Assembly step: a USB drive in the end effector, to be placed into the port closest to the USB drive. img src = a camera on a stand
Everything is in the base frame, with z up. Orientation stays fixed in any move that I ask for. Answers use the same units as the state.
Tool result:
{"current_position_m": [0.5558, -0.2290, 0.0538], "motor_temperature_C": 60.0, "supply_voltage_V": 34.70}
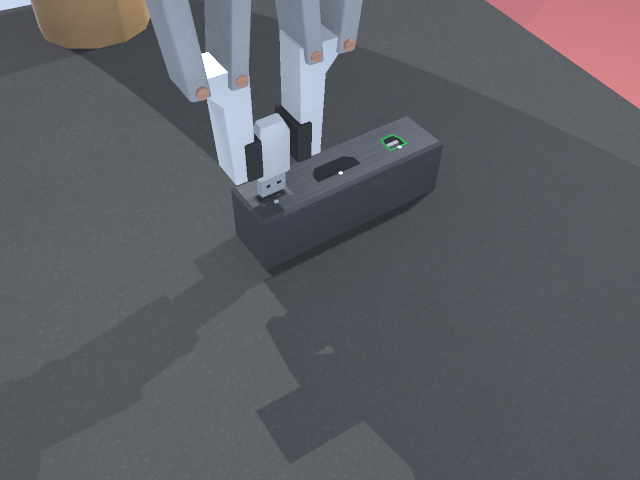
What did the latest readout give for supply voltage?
34.70 V
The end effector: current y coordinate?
-0.2290
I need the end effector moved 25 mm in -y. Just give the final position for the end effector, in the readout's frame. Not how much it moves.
[0.5558, -0.2540, 0.0538]
